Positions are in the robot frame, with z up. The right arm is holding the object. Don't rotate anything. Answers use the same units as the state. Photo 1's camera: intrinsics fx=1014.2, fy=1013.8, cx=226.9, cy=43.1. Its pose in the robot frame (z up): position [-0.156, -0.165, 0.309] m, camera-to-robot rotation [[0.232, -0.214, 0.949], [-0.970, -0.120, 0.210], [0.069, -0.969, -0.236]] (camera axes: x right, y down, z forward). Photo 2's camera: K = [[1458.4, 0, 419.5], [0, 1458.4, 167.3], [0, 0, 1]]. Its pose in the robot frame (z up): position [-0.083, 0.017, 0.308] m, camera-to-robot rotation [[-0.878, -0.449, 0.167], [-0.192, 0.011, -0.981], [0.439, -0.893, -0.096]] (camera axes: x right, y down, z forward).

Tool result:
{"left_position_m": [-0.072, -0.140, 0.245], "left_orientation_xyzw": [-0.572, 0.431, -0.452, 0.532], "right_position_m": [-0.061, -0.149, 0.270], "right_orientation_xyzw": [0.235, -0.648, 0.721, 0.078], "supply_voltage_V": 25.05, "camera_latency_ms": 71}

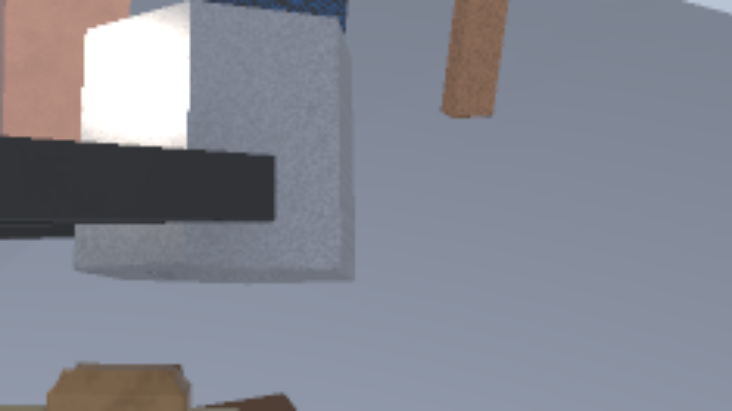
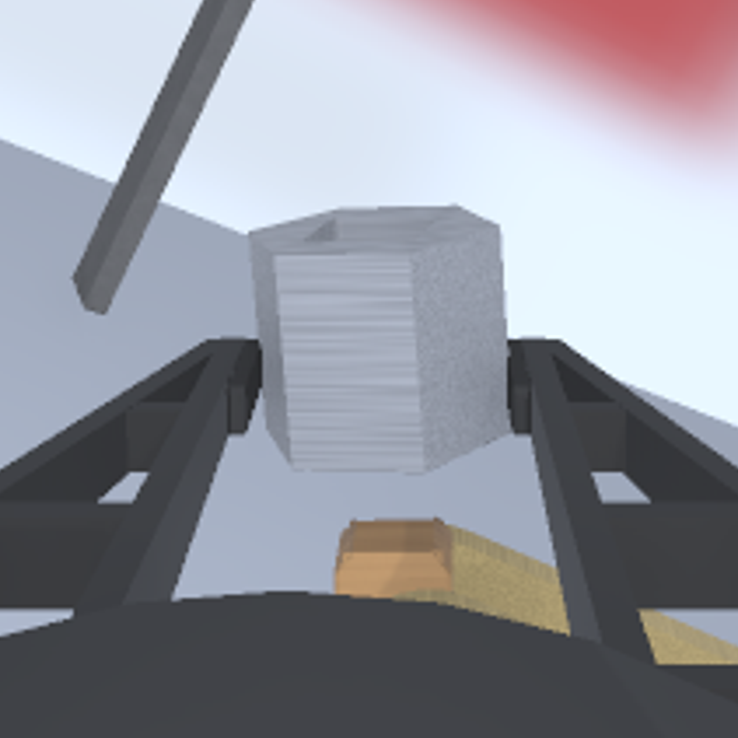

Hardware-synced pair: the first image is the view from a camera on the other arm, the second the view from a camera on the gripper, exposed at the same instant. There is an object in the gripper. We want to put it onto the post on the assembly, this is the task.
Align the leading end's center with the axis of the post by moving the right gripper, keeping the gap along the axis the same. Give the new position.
[-0.064, -0.140, 0.270]
